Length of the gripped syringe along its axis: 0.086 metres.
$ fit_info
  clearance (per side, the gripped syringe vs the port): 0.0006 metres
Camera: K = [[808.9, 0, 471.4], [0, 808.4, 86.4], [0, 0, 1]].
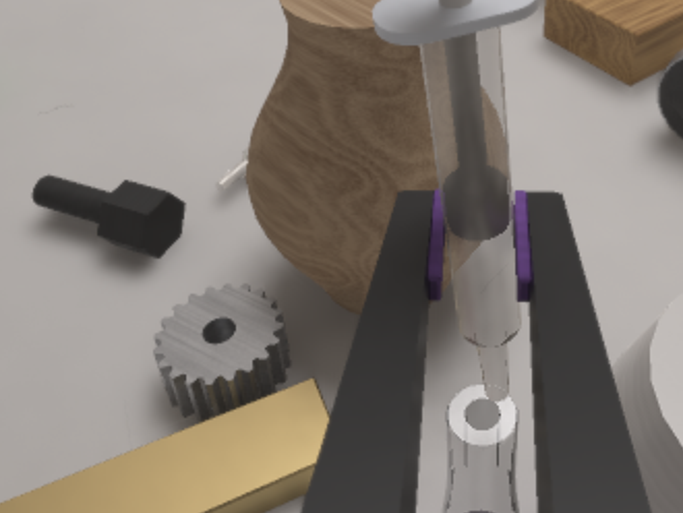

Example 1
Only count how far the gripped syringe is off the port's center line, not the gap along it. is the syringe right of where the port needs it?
yes
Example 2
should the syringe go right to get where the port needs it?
no
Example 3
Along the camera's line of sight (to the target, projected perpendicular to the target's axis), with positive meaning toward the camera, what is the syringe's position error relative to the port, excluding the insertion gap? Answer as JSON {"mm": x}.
{"mm": 2.0}
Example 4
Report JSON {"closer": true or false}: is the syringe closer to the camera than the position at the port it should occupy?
{"closer": true}
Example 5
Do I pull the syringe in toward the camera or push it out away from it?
Push it out away from the camera, 2.0 mm.
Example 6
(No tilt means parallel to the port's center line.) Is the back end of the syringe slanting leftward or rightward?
It slants leftward.
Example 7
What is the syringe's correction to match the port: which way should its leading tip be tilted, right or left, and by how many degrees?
Left, 4.9 degrees
